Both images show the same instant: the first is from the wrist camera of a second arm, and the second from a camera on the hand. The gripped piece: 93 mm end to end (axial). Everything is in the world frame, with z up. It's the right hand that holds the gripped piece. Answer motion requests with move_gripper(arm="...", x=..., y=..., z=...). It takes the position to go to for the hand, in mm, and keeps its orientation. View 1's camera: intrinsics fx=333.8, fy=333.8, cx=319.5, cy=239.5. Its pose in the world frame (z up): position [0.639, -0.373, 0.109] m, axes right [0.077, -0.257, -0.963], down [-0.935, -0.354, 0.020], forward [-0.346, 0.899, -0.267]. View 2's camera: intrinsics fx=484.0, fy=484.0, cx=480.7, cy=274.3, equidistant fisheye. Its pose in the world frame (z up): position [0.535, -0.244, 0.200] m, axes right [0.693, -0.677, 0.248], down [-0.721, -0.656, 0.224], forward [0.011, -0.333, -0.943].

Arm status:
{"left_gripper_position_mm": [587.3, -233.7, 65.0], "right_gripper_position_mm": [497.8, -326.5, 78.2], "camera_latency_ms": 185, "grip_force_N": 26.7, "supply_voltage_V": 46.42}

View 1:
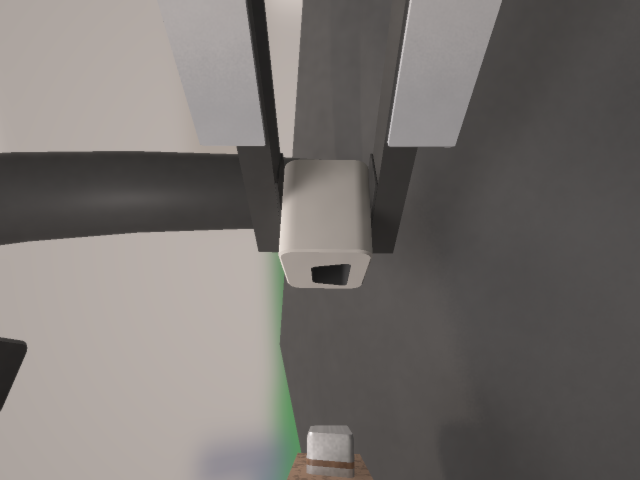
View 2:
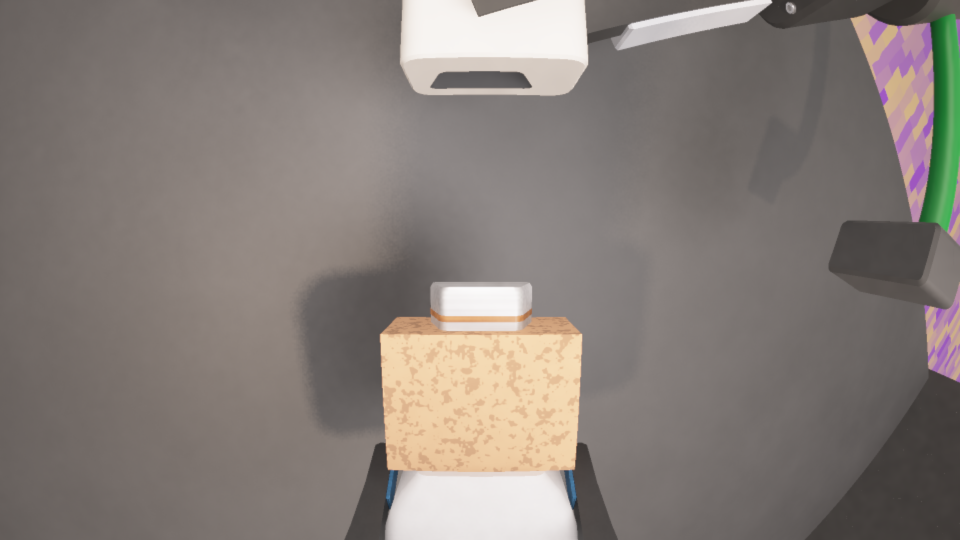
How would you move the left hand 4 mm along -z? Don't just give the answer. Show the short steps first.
Now at [587.3, -233.7, 65.0]
Move by [0.0, 0.0, -4.0]
x: 587.3 + 0.0 = 587.3
y: -233.7 + 0.0 = -233.7
z: 65.0 - 4.0 = 61.0
Answer: move_gripper(arm="left", x=587.3, y=-233.7, z=61.0)
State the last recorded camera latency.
185 ms
